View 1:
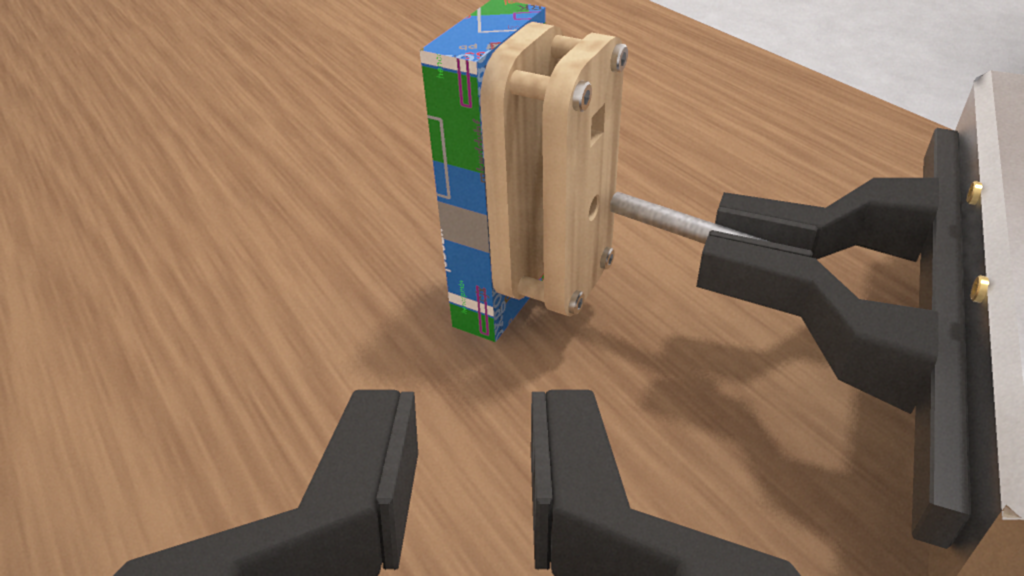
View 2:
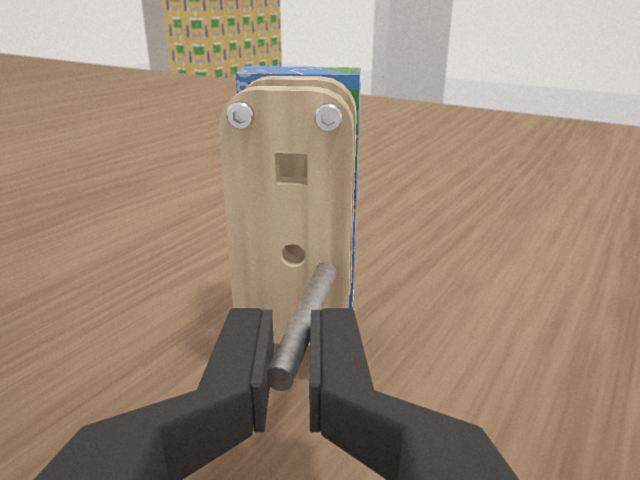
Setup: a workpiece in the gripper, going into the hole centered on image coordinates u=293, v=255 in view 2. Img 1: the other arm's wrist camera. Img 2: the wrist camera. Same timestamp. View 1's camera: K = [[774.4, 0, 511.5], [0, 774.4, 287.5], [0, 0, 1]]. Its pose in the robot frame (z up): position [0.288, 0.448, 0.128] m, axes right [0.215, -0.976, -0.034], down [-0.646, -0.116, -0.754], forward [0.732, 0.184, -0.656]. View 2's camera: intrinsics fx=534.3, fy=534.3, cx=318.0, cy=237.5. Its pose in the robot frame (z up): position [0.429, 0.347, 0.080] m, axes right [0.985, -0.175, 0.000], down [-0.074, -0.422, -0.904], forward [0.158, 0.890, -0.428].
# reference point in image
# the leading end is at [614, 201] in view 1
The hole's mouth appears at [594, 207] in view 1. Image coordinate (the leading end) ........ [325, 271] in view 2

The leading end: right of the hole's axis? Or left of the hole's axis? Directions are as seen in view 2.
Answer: Right

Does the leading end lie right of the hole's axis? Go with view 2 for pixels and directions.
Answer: Yes

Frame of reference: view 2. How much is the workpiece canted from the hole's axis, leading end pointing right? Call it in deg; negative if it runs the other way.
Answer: 7

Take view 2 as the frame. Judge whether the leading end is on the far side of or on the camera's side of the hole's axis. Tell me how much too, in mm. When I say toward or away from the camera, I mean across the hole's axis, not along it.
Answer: Far side, 1.0 mm

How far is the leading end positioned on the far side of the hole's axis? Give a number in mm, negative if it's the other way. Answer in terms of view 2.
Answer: 1.0

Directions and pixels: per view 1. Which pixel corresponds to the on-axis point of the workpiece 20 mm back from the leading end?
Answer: [687, 226]

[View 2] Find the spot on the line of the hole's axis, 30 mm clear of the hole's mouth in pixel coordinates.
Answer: [271, 323]

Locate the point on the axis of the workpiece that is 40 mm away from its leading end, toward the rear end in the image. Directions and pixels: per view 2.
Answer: [281, 373]

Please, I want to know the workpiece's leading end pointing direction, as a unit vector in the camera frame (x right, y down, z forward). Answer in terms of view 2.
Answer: [0.22, -0.41, 0.89]

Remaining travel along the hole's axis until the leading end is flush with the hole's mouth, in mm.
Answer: 2.1 mm

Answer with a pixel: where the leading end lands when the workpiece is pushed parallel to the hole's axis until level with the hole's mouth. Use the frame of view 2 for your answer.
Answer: [326, 267]

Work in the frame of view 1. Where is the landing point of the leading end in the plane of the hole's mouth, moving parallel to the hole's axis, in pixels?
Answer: [607, 199]

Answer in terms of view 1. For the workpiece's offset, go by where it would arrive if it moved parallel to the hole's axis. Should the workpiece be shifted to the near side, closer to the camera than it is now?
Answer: Yes

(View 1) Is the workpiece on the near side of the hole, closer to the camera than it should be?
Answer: No

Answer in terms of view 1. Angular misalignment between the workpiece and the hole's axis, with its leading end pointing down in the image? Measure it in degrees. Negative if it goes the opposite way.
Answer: -4
